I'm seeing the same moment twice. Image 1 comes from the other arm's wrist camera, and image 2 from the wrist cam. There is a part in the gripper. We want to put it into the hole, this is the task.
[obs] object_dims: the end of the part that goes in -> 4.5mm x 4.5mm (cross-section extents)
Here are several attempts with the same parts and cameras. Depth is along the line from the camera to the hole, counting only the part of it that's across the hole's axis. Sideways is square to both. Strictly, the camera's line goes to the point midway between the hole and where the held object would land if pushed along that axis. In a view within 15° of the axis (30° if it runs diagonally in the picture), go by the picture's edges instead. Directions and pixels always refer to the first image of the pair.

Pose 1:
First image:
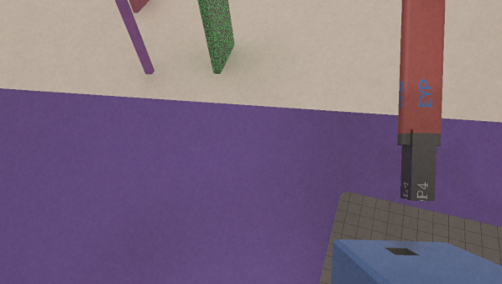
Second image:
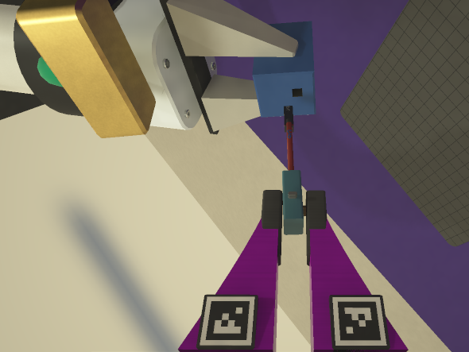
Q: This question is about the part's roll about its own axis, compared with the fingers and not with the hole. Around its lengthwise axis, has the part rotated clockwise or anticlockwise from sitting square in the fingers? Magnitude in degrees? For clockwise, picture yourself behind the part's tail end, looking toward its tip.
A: 0 degrees

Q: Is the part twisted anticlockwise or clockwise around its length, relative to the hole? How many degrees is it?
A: Clockwise, 5 degrees

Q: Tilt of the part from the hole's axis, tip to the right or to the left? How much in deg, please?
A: Right, 1 degree

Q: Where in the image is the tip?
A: (416, 199)

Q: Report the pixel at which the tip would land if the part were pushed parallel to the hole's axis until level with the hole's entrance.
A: (413, 258)

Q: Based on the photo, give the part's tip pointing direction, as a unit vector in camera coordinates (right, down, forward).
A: [-0.03, 1.00, 0.01]

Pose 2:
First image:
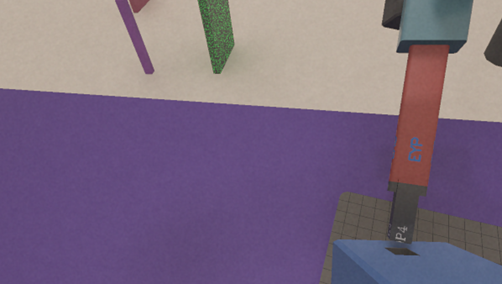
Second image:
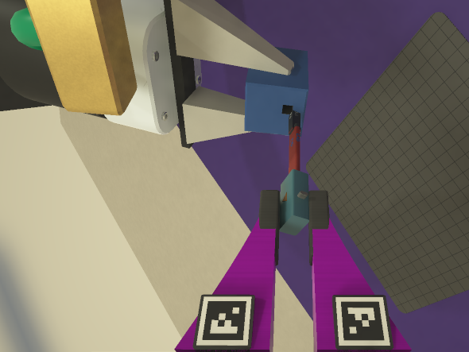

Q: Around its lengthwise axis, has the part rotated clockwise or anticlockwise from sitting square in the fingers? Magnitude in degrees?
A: Clockwise, 27 degrees

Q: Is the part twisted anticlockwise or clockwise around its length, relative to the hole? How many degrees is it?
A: Clockwise, 20 degrees

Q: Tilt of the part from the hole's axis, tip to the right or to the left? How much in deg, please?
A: Left, 5 degrees

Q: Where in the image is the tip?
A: (398, 240)

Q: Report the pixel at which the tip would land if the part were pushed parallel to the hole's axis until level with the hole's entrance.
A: (398, 246)

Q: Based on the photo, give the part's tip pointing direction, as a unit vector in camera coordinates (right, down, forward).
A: [-0.14, 0.99, 0.02]

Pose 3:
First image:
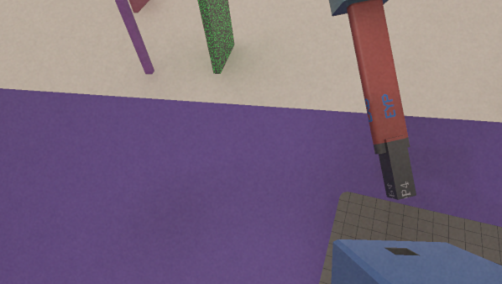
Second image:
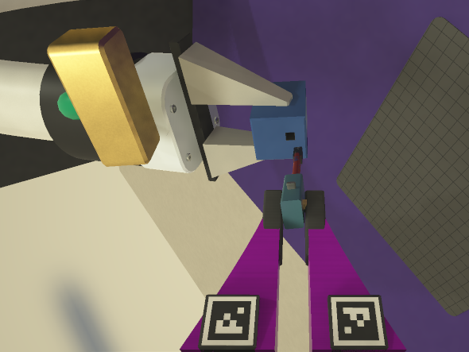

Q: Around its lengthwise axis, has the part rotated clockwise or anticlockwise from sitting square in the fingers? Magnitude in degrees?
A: Anticlockwise, 7 degrees

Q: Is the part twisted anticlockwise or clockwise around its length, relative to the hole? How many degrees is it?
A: Anticlockwise, 4 degrees

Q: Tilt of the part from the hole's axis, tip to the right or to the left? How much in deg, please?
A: Right, 12 degrees

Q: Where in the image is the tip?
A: (401, 196)

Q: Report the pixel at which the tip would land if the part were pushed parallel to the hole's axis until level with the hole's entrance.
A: (398, 245)

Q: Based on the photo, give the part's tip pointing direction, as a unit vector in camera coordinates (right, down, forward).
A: [0.22, 0.98, 0.05]
